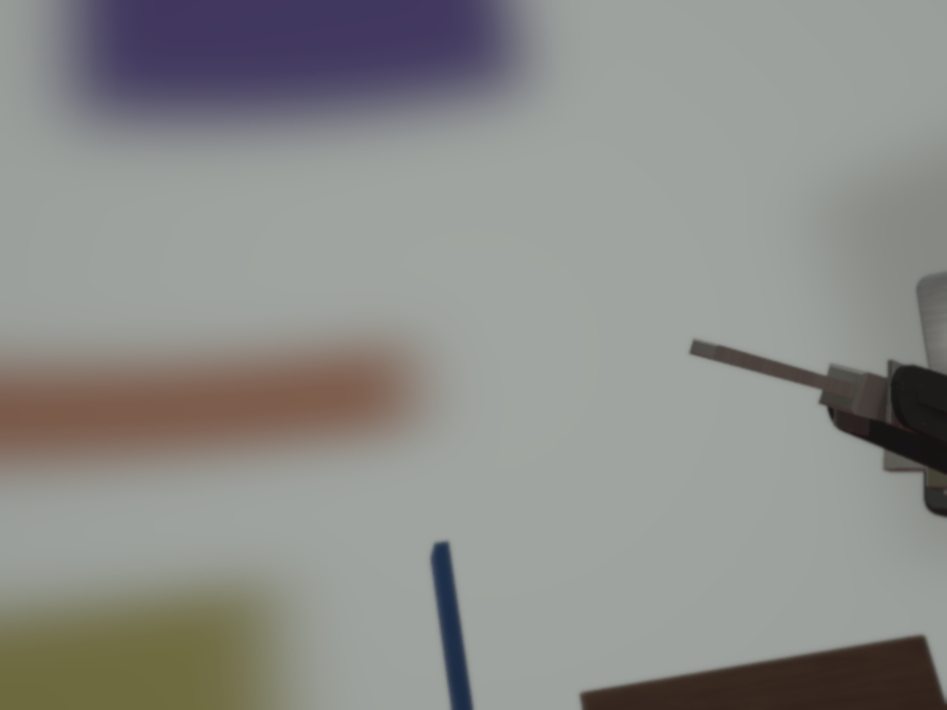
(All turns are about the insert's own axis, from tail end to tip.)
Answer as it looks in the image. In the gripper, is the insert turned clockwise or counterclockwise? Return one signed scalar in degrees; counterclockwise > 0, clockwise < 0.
-18

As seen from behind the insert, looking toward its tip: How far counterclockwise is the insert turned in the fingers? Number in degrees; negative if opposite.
18

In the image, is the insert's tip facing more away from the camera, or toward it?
Toward

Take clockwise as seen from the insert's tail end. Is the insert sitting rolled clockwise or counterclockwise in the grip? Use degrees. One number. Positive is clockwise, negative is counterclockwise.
-18
